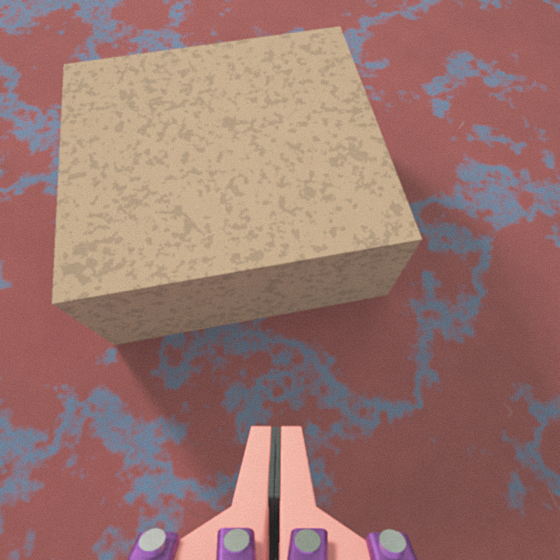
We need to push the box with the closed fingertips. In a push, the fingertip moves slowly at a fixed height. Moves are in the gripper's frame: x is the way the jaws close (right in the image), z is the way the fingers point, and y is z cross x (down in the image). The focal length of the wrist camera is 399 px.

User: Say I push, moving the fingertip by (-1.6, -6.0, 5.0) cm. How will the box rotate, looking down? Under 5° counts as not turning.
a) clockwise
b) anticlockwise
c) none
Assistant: c

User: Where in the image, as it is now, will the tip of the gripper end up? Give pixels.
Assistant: (233, 222)

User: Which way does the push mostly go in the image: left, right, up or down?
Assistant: up

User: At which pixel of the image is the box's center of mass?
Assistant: (229, 182)

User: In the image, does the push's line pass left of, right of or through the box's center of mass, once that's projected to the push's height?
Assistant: Through it
